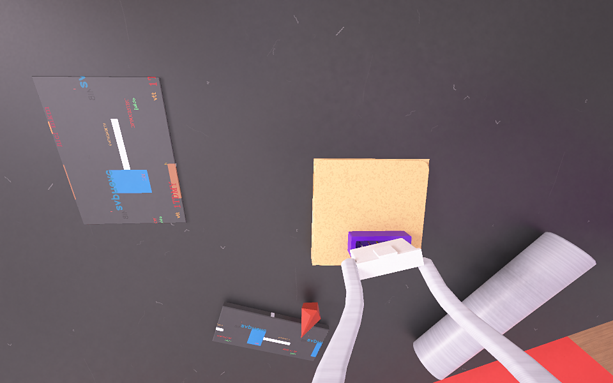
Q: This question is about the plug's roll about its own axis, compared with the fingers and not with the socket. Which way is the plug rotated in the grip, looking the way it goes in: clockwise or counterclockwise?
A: counterclockwise

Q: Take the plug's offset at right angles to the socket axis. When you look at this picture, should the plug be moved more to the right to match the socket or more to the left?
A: right

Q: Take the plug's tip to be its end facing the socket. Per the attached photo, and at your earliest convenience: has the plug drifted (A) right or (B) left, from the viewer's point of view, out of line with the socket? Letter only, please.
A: B

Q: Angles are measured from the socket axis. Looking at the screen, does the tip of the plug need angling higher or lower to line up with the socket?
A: Higher

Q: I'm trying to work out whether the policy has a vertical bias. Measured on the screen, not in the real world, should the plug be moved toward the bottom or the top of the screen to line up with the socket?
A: Bottom

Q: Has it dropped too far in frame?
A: No

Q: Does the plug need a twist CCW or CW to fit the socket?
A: It needs a 13.2° twist CW.

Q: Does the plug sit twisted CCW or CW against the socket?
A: It sits twisted 13.2° CCW.

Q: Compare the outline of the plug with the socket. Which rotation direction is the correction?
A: Clockwise
